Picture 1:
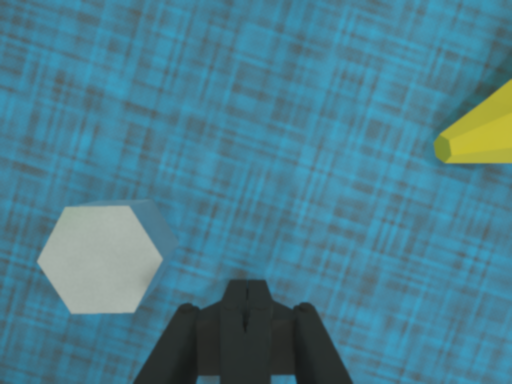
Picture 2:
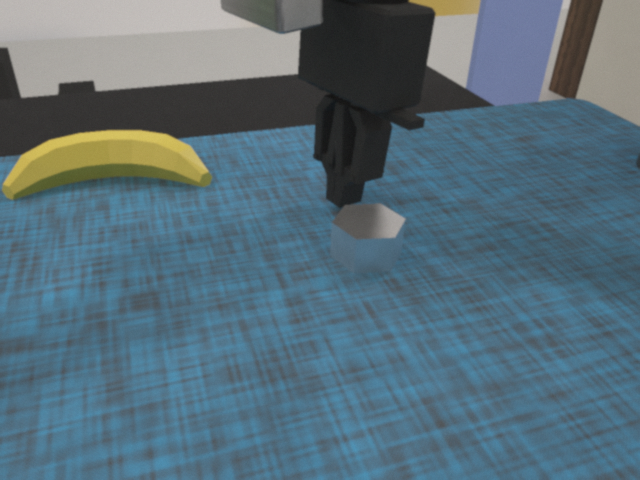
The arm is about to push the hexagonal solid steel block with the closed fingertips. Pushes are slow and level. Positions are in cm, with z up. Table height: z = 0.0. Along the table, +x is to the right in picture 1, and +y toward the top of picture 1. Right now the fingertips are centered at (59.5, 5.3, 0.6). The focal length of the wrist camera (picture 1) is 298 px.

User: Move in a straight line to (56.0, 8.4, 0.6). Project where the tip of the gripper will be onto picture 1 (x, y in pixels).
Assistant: (167, 231)

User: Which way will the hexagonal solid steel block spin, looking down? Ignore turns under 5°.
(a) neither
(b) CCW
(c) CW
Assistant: b

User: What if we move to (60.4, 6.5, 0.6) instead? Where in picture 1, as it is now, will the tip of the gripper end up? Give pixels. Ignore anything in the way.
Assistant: (269, 273)
